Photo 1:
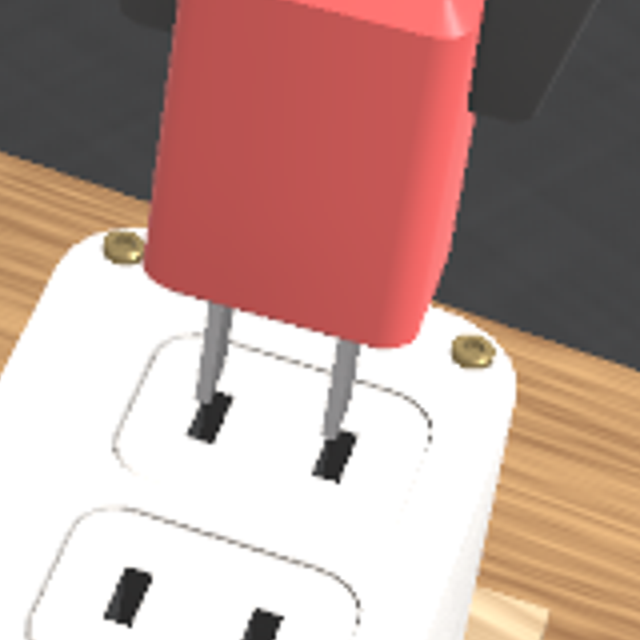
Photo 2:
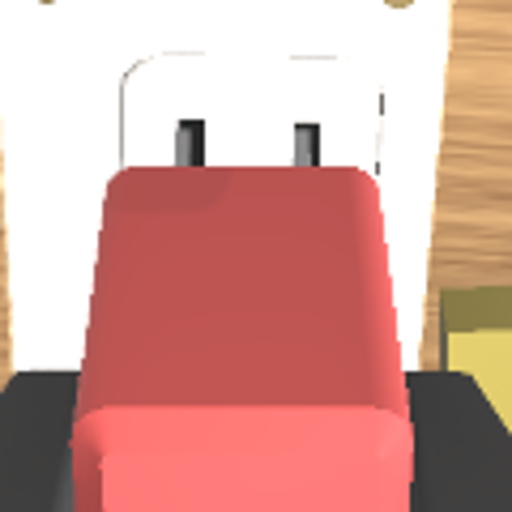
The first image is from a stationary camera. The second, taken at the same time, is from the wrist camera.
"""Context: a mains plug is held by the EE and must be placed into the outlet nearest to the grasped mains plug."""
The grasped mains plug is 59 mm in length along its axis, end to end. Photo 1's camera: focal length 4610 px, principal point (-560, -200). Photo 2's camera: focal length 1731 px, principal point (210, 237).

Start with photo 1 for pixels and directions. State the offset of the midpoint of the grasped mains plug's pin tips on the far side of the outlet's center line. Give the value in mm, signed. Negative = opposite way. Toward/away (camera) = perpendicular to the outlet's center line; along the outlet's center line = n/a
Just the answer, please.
1.4

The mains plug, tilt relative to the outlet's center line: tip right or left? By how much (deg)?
0 degrees
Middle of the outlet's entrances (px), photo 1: (272, 435)
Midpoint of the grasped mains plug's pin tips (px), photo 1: (272, 402)
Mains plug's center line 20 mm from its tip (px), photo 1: (297, 250)
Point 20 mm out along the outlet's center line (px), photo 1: (298, 283)
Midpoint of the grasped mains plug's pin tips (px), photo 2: (242, 153)
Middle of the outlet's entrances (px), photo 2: (248, 150)
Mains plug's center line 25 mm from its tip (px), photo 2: (242, 282)
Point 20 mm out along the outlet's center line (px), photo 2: (250, 247)
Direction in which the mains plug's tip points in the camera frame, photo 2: [0.02, -0.53, 0.85]
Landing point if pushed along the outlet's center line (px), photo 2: (242, 140)
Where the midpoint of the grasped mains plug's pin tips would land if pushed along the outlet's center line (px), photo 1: (268, 424)

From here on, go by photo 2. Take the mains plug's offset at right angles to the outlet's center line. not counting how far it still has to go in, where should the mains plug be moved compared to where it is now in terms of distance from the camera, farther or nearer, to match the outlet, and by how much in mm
farther, 1.3 mm

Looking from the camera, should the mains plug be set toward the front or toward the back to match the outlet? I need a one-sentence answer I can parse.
It should be set toward the back.
